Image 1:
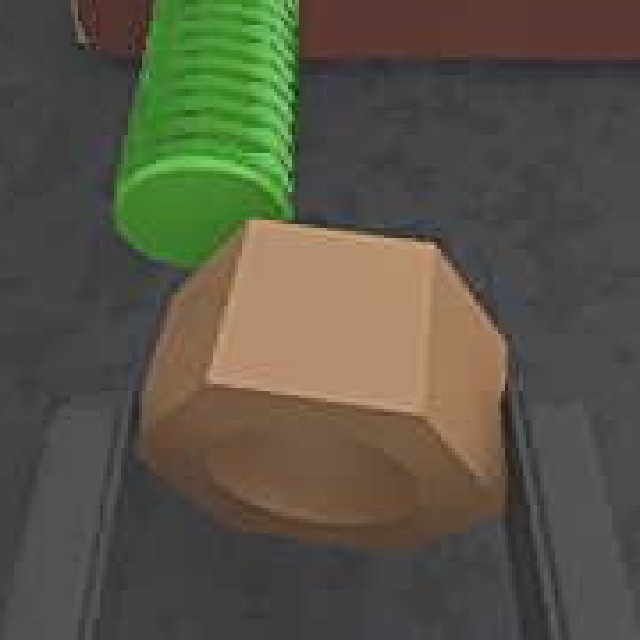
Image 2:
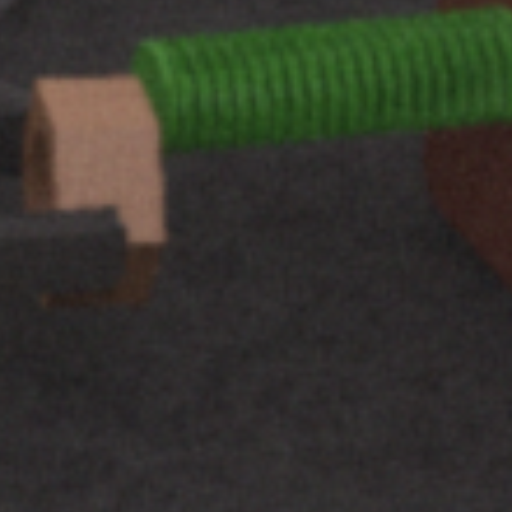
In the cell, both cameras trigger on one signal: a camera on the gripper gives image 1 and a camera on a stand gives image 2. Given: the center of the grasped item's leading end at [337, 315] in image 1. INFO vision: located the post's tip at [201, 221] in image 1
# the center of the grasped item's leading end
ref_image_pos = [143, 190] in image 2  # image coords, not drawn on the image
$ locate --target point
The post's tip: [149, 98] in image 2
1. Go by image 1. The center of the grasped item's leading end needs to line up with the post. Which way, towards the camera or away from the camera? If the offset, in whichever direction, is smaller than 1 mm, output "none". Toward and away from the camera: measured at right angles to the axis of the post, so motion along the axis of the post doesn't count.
towards
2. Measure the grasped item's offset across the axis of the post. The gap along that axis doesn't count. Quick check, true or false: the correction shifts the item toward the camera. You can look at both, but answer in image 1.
True
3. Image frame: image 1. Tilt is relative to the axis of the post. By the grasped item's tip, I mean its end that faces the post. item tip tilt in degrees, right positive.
9
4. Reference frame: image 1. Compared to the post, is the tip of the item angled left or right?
Right.
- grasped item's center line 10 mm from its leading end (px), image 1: [319, 430]
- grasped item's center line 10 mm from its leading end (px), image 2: [67, 192]
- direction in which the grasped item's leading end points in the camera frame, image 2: [1.00, -0.02, 0.09]
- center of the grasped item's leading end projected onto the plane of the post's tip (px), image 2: [177, 186]
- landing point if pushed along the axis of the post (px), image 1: [337, 268]
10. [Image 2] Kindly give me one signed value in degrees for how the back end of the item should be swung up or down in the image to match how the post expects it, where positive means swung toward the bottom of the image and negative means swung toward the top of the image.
+4°
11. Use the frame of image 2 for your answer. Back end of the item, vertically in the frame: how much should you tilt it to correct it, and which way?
4°, down
